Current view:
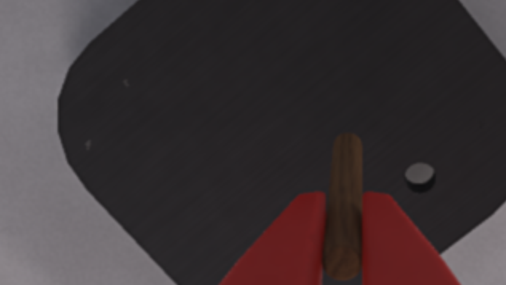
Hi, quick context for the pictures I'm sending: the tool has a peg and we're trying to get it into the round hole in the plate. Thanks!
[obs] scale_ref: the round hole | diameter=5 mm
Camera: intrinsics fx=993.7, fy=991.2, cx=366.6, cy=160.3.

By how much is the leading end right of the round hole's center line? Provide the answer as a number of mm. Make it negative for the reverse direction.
-10.6
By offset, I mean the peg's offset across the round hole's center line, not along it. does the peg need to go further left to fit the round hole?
no
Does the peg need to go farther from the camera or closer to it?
Farther from the camera, by 8.6 mm.
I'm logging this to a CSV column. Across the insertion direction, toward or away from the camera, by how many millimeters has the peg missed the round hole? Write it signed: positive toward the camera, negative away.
8.6
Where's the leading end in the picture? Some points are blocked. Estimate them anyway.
(347, 145)
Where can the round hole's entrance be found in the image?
(420, 178)
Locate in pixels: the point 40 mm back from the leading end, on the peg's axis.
(343, 242)
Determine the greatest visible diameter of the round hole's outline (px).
31 px
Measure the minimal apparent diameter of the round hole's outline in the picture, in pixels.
30 px
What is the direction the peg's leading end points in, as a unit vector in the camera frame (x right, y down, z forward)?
[-0.01, -0.27, 0.96]
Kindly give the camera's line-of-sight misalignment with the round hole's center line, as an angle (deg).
17°
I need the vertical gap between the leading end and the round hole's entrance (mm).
9.7 mm
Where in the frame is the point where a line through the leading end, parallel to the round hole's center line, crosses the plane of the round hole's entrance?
(348, 129)
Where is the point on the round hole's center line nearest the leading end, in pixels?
(423, 197)
